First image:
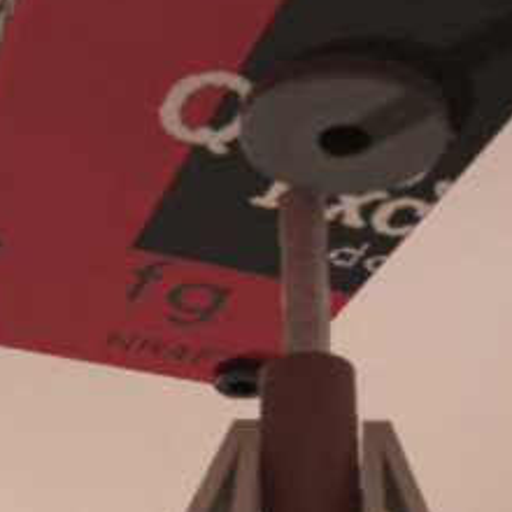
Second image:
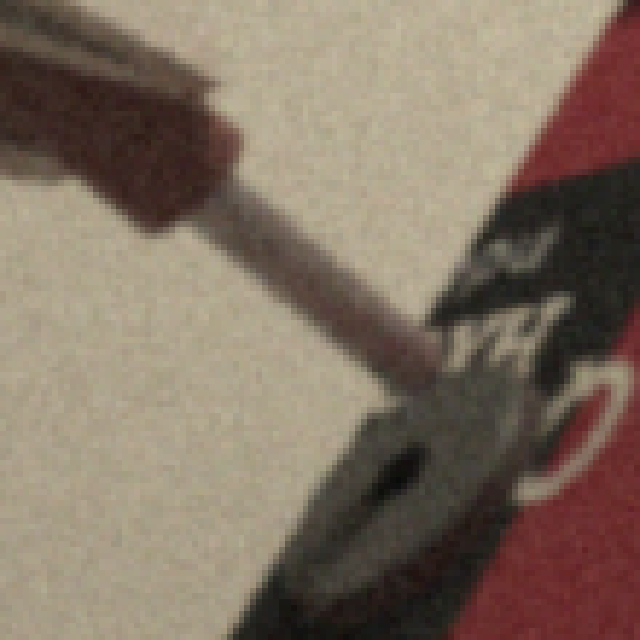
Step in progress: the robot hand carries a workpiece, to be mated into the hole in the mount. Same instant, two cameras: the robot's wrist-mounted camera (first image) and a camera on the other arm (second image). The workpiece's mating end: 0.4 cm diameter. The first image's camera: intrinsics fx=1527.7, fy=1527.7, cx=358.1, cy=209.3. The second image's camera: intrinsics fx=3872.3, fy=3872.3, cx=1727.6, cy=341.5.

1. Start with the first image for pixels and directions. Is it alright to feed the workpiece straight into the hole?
No. Shift the workpiece 3.7 mm right and 4.1 mm closer to the camera. Then guide it straight in.
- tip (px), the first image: (302, 191)
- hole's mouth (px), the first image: (344, 140)
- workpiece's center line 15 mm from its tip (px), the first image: (306, 341)
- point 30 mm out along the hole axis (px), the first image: (349, 457)
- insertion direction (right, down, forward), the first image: [-0.02, -0.84, 0.55]
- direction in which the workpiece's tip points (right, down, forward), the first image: [-0.04, -0.84, 0.55]
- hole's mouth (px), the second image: (398, 476)
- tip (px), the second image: (425, 376)
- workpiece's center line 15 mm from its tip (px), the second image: (233, 217)
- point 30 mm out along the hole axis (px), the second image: (5, 144)
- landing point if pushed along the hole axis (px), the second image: (457, 404)
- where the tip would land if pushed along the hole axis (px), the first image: (302, 167)
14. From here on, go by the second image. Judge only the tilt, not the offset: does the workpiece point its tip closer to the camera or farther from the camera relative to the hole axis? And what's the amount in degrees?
1° closer
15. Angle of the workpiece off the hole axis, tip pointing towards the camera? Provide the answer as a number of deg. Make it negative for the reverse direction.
1
